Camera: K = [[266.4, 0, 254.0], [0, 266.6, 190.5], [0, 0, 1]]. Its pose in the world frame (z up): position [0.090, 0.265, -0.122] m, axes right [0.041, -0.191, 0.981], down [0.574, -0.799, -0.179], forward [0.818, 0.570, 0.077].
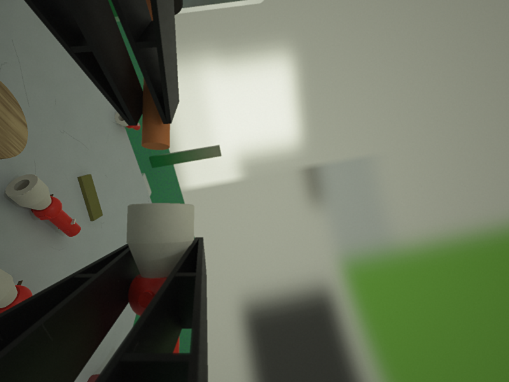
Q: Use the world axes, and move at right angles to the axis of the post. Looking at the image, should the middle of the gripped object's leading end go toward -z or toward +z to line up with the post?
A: -z
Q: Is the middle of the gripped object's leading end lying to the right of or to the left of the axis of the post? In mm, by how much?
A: 2.5 mm right
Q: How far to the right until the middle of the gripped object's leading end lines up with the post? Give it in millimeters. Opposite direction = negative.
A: -2.5
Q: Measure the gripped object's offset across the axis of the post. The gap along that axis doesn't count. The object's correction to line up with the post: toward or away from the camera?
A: Away
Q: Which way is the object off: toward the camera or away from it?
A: Toward the camera, 4.1 mm.
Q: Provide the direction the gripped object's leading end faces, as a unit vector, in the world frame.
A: [-0.48, 0.86, 0.17]
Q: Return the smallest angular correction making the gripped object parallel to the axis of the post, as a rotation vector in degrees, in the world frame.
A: [0, 0, 0]
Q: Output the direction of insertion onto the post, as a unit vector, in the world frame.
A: [-0.48, 0.86, 0.17]
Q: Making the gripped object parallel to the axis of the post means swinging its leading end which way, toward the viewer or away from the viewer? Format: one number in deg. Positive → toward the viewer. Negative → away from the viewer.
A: 0
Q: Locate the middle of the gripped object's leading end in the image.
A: x=162, y=205
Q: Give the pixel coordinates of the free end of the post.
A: x=155, y=146
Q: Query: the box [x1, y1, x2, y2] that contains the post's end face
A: [141, 142, 169, 149]
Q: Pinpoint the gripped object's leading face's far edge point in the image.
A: x=161, y=207
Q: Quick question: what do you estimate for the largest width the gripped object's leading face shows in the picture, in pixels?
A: 66
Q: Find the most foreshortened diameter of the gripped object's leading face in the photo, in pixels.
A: 4
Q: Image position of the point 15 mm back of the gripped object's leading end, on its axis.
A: x=161, y=251
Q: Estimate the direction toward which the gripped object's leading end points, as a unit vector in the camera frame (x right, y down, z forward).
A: [-0.02, -0.99, 0.12]
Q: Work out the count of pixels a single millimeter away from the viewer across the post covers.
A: 0.8
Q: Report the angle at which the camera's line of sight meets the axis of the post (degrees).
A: 74
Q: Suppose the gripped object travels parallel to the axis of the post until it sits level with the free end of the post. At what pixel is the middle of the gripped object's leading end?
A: x=163, y=143
